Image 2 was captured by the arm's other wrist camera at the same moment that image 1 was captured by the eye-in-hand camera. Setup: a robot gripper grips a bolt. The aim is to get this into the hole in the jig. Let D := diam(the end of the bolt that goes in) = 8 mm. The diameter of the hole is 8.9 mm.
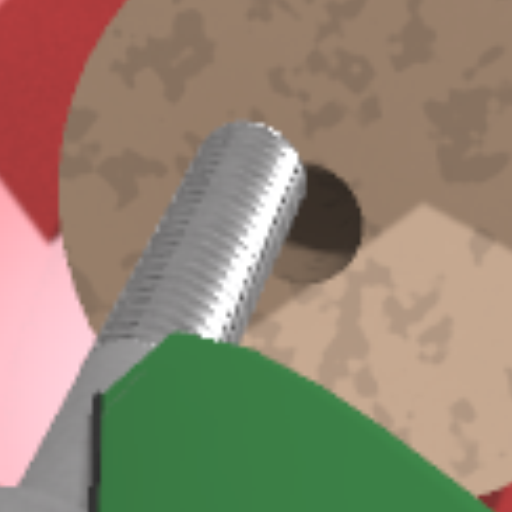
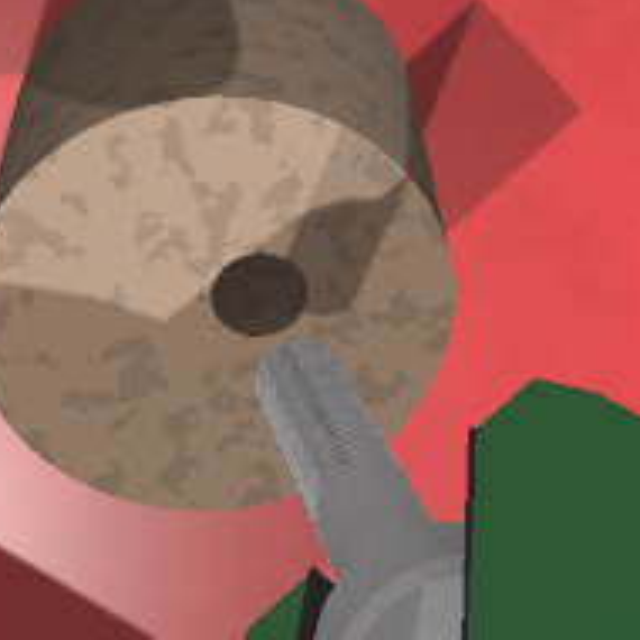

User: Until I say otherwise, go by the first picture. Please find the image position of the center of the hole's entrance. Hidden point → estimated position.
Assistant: (301, 223)

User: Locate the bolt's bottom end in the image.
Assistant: (252, 169)

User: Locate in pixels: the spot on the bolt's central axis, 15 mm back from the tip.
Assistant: (195, 286)

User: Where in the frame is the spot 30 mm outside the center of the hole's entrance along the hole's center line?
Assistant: (269, 369)

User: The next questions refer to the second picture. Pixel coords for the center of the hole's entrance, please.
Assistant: (259, 295)

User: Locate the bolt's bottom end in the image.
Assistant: (297, 379)

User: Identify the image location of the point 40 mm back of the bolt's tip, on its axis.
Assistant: (410, 599)

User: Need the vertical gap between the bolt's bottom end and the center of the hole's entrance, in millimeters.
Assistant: 5.7 mm

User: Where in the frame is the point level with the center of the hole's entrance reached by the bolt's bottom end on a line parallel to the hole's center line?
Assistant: (295, 341)

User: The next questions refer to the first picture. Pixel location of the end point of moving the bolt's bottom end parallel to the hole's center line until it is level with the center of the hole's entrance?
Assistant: (259, 149)

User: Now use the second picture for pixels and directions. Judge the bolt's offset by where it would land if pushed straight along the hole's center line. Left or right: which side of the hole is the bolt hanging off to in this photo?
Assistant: right

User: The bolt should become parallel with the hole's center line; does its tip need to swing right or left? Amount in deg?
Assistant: right, 9 degrees

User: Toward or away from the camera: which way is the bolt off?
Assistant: Away from the camera

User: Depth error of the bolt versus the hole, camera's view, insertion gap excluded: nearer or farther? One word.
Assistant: farther

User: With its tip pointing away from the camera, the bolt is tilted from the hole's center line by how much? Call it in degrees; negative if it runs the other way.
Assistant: 15
